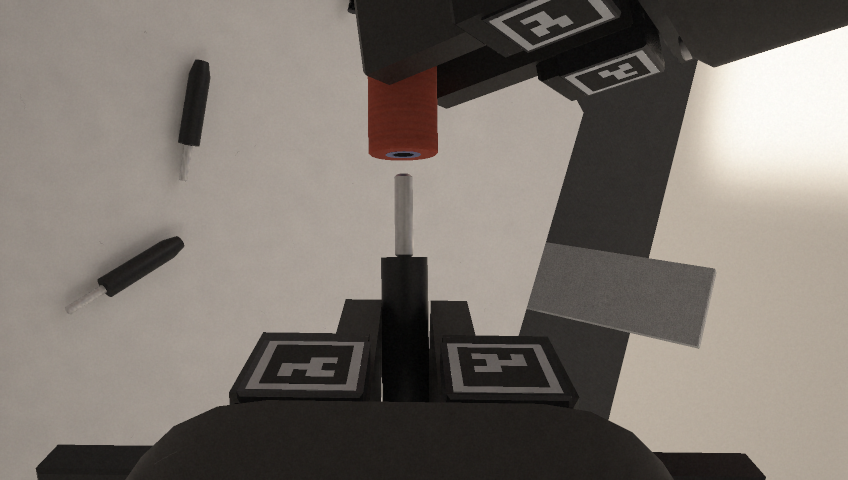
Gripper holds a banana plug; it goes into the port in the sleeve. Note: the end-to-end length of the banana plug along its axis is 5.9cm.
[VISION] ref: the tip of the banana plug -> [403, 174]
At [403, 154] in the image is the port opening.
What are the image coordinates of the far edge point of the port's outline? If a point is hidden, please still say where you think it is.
[403, 156]
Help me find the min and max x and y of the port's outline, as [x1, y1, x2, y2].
[392, 152, 413, 156]
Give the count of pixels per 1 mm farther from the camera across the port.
0.9
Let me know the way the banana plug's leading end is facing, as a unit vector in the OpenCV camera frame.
[-0.01, -1.00, 0.06]
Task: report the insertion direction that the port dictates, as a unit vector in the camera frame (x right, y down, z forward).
[-0.01, -1.00, 0.05]
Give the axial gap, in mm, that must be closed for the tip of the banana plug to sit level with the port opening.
4 mm
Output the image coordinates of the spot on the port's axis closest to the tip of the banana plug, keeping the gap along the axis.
[403, 173]
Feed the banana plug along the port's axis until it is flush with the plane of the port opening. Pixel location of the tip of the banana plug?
[403, 156]
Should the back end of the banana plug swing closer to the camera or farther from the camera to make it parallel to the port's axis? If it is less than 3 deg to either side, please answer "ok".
ok
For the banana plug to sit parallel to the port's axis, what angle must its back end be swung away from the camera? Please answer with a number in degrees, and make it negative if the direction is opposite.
0.1
